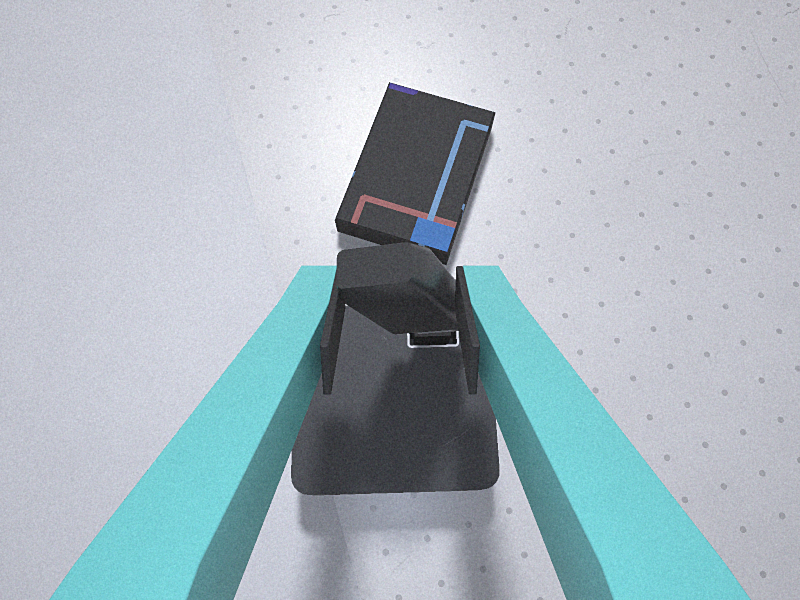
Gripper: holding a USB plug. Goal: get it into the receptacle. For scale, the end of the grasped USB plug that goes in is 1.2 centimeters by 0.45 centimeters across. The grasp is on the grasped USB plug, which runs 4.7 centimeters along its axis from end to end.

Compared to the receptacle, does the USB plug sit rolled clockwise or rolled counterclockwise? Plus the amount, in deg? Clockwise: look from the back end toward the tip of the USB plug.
clockwise, 2°
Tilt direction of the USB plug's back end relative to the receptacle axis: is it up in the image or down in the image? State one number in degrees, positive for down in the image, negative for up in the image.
2
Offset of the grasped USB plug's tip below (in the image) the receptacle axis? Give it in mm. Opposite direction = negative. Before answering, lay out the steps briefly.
Tip at (440, 323), receptacle at (432, 336)
Gap along the axis ≈ 8.5 mm
Pushed straight in, it lands at (438, 332)
Its miss has a component of 3.9 px up in the image
Scale that way ≈ 3.72 px/mm
Offset = 3.9 / 3.72 = 1.0 mm
Final answer: -1.0
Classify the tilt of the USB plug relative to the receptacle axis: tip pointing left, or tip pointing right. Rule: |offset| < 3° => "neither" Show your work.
Tip at (440, 323)
30 mm back along its center line: (403, 291)
If it were straight, that would be at (449, 284)
The difference has a component of 46.3 px left
At about 4.89 px/mm, that's 46.3 / 4.89 = 9.5 mm
Its back end leans asin(9.5 / 30) = 18° that way, so its tip points right
Final answer: right
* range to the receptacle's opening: 16.7 cm
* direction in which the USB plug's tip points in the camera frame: [0.32, 0.26, 0.91]
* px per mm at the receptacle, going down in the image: 3.7
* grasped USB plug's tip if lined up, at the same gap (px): (434, 327)
